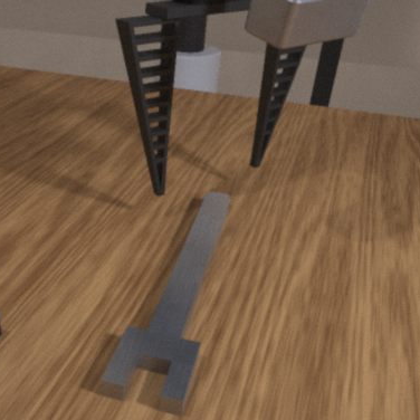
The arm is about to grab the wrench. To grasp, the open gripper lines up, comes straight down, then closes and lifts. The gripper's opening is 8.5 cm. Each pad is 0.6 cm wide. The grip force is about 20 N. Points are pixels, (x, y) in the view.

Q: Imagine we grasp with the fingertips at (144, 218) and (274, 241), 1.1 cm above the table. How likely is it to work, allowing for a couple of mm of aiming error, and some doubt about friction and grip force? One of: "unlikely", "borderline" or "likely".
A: borderline
